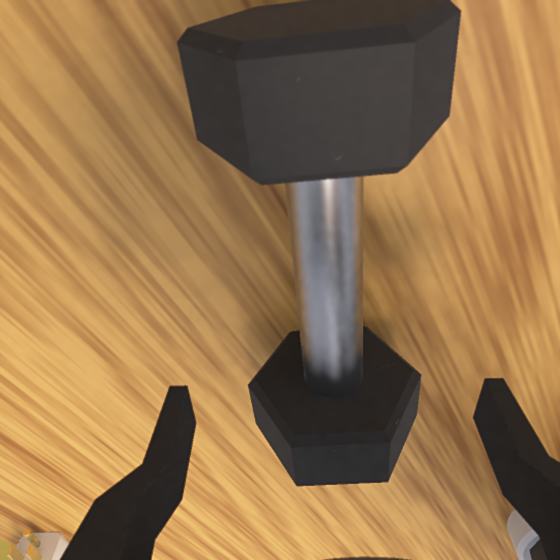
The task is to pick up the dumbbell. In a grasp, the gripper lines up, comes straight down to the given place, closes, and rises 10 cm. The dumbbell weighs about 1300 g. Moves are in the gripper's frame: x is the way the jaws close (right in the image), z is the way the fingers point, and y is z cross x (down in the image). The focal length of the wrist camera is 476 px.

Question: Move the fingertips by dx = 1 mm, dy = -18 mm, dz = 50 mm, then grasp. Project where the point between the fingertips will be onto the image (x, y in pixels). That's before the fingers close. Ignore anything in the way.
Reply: (325, 260)

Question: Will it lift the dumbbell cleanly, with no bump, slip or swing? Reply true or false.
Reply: true
